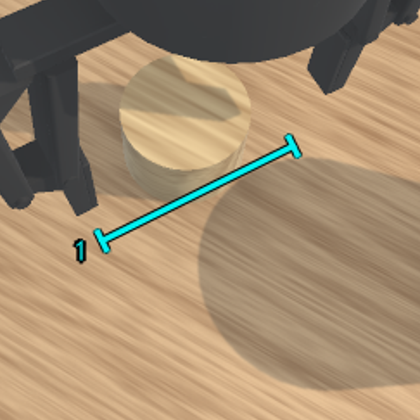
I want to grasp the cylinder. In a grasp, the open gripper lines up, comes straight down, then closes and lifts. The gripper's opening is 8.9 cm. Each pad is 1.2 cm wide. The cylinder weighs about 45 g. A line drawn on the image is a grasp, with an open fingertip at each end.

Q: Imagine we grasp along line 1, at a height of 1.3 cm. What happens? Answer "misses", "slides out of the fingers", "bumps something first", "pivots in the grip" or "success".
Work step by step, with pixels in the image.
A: Open fingertips: (101, 240) and (293, 146)
Way in: clear.
The fingers overlap it by 2.3 cm from their tips.
They meet a corner or a slope.
That's too steep for friction to hold.
Answer: slides out of the fingers
